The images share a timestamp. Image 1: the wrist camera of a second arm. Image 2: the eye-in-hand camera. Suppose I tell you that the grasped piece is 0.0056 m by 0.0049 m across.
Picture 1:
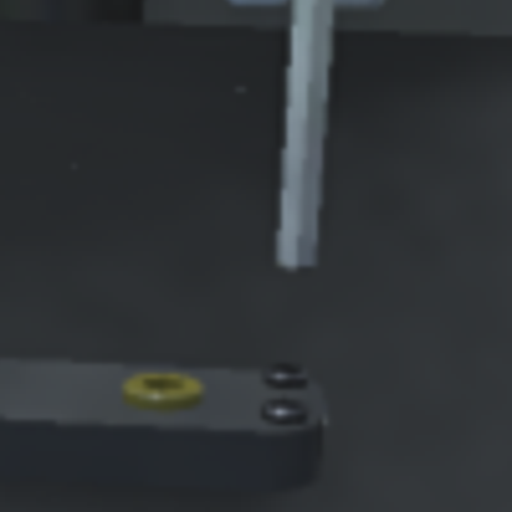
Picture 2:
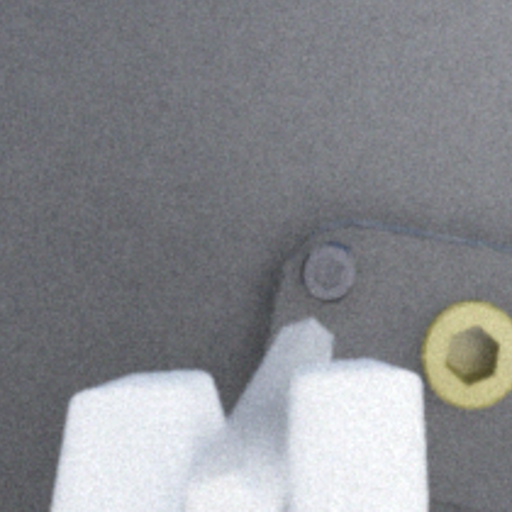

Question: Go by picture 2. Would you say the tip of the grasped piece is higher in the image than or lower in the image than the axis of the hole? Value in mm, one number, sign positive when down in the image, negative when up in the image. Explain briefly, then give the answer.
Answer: Leading end at (305, 347), hole at (472, 355)
Gap along the axis ≈ 17.9 mm
Pushed straight in, it lands at (317, 320)
Its miss has a component of 36.6 px up in the image
Scale that way ≈ 9.67 px/mm
Offset = 36.6 / 9.67 = 3.8 mm
=> -3.8

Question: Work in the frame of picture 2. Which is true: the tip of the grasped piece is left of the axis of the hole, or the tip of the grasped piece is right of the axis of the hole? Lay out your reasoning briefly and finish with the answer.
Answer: Leading end at (305, 347), hole at (472, 355)
Gap along the axis ≈ 17.9 mm
Pushed straight in, it lands at (317, 320)
Its miss has a component of 156.0 px left
Scale that way ≈ 9.12 px/mm
Offset = 156.0 / 9.12 = 17.1 mm
=> Left

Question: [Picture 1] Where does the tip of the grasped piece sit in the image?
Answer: (296, 264)

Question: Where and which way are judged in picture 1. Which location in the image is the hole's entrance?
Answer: (163, 384)

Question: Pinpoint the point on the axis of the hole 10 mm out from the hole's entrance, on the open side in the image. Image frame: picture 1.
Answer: (165, 314)

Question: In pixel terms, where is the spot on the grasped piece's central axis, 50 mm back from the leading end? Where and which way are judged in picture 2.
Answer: (240, 496)

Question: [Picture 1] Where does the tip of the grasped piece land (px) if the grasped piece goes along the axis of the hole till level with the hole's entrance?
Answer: (287, 391)

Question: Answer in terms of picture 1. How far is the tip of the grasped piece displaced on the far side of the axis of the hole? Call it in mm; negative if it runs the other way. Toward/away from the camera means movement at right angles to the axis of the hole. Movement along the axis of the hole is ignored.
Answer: -1.1

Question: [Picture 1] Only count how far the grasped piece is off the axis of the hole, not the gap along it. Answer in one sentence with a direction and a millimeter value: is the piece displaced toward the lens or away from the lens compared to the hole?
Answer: It is displaced 1.1 mm toward the lens.
